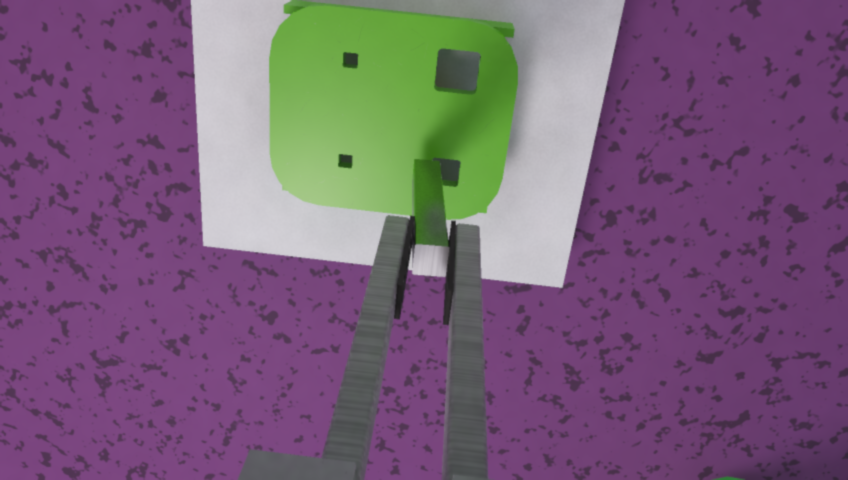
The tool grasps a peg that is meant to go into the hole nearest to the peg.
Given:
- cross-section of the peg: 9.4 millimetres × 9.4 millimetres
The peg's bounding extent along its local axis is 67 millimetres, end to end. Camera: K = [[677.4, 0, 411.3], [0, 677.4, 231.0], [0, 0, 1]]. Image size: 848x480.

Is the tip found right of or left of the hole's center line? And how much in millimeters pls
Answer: 7.0 mm left
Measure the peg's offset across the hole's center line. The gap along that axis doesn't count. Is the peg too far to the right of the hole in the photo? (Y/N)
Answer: N
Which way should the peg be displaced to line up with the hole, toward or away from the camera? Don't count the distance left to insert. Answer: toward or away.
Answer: away
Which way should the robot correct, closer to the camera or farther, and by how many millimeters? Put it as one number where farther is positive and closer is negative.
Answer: +2.4 mm
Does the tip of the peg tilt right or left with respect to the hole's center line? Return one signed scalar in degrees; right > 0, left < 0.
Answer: -4
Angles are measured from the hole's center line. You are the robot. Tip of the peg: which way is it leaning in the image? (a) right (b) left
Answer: b
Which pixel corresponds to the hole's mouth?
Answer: (445, 172)
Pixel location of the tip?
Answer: (425, 172)
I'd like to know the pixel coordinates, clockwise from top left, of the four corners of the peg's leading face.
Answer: (414, 158), (440, 160), (437, 185), (411, 183)
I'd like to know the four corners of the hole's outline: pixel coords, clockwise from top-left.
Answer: (432, 157), (461, 160), (457, 187), (429, 184)
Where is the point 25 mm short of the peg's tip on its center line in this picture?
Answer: (427, 199)
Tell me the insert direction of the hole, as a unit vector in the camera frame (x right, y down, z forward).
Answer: [0.08, -0.43, 0.90]
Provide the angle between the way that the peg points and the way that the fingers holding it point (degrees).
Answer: 4
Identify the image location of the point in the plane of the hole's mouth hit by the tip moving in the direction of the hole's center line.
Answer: (427, 164)
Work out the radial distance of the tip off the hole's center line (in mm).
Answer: 7.4
